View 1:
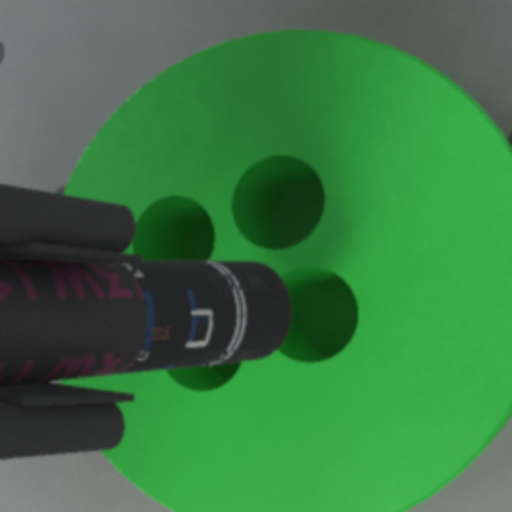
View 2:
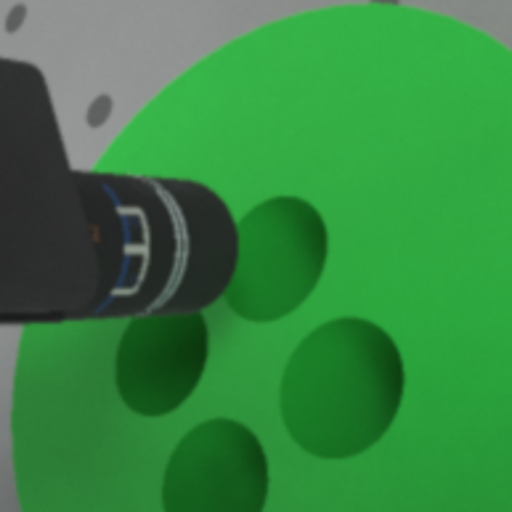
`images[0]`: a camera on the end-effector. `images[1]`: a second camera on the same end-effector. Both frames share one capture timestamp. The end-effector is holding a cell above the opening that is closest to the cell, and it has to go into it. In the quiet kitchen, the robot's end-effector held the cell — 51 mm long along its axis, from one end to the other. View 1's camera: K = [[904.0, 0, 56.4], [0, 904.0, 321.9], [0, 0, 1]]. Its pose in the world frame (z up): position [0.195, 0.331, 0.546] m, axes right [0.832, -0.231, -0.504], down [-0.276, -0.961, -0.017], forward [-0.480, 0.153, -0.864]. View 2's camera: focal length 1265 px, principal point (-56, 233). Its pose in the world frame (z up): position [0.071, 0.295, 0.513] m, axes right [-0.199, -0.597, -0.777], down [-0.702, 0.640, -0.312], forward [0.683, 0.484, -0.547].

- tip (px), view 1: (252, 310)
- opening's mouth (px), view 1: (309, 314)
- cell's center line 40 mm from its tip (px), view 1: (31, 321)
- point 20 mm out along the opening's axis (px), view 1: (270, 311)
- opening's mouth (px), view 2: (271, 258)
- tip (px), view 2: (180, 246)
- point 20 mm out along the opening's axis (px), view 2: (150, 201)
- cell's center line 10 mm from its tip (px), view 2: (126, 245)
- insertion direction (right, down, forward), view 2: [0.78, 0.31, 0.55]
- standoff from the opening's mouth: 15.9 mm
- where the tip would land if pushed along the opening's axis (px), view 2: (275, 289)
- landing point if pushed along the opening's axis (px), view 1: (283, 313)
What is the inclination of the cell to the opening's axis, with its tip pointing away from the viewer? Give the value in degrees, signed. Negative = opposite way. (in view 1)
-20
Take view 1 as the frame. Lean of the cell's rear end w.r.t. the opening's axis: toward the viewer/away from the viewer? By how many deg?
away, 20 deg
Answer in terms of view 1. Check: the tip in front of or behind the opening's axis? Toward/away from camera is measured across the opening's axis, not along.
behind
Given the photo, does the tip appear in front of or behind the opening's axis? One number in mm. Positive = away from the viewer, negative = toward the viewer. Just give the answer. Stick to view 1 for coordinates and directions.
+4.0
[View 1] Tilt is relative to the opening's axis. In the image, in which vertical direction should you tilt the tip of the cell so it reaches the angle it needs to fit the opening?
Down
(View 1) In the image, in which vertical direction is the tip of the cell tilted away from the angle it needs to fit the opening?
Up
